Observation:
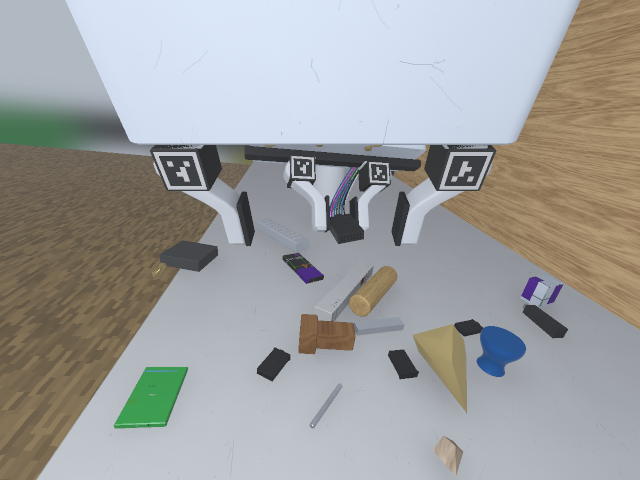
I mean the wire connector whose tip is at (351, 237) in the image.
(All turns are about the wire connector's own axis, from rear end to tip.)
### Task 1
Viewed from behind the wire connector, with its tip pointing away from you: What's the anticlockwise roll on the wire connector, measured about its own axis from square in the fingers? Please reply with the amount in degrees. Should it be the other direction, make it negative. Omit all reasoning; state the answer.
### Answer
-12
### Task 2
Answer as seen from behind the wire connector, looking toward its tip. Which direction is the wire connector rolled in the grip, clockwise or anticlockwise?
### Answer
clockwise
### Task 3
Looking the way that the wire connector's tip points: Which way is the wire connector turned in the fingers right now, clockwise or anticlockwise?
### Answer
clockwise
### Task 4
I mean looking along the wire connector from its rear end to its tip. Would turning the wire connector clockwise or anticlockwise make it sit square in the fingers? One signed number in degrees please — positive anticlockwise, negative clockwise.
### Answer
12
